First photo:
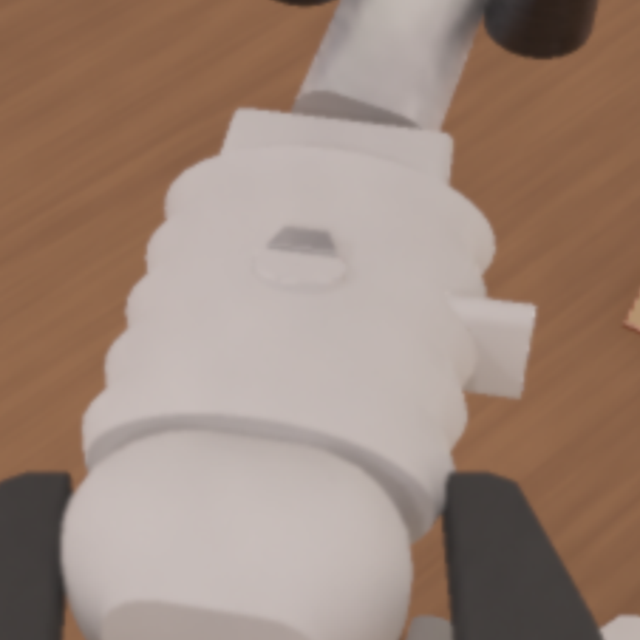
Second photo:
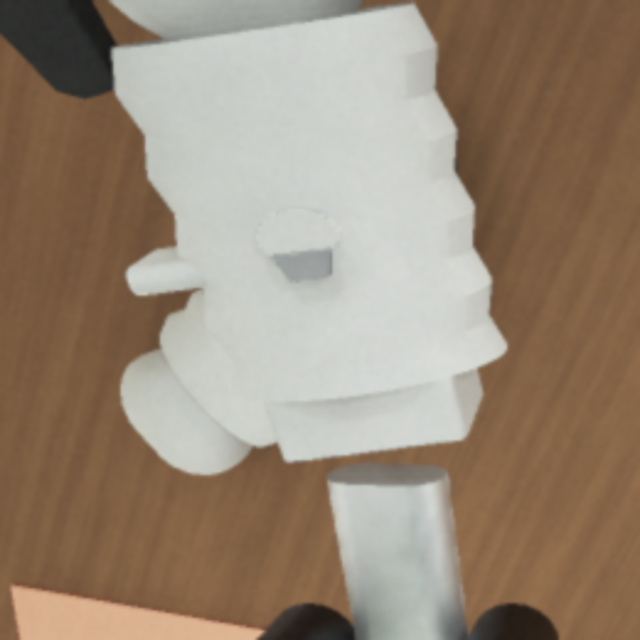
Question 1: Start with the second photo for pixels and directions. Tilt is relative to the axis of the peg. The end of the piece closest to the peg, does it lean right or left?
It leans right.
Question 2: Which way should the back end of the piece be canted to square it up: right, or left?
It should be canted right.
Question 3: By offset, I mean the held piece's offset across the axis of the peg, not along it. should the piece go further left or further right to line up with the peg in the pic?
further left
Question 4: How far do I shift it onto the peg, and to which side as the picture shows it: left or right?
1 mm to the left
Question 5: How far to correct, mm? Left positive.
1 mm
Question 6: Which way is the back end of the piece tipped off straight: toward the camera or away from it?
The back end is tipped toward the camera.
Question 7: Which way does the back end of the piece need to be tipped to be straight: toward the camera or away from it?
The back end needs to be tipped away from the camera.
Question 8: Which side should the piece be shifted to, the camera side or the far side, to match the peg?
The camera side, 2 mm.
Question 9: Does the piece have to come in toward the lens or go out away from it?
in
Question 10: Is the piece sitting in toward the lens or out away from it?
out
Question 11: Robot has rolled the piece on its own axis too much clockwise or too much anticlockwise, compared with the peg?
anticlockwise
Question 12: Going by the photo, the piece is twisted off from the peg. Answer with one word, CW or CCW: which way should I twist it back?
CW
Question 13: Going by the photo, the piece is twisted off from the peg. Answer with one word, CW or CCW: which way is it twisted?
CCW
